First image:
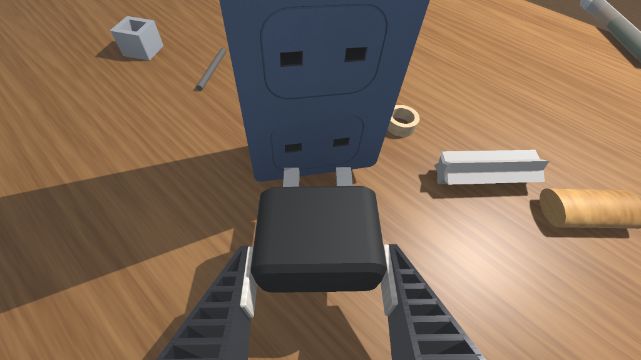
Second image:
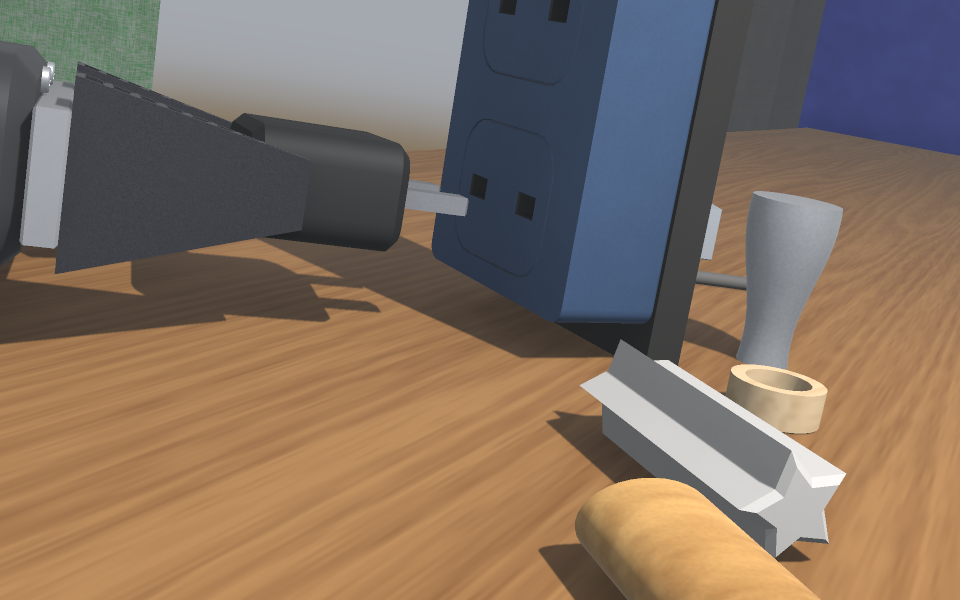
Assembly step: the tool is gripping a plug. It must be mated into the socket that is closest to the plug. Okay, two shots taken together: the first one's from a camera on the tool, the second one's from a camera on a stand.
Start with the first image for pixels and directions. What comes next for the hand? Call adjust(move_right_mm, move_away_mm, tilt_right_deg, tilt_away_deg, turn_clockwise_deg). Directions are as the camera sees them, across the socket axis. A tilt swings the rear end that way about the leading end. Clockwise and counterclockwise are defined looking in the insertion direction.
adjust(2.8, -1.5, 11, 4, 3)
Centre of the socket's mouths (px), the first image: [317, 145]
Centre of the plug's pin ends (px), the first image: [317, 169]
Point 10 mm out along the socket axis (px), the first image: [322, 162]
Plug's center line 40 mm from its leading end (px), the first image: [318, 257]
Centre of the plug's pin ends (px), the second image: [449, 199]
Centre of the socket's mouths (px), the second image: [501, 196]
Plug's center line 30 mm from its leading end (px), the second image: [321, 181]
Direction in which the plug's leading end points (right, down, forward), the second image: [0.94, 0.10, 0.34]
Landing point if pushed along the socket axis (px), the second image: [494, 202]
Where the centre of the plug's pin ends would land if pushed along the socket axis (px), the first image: [312, 148]
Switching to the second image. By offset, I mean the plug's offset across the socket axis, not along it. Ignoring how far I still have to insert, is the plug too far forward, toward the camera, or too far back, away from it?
It's too far back.
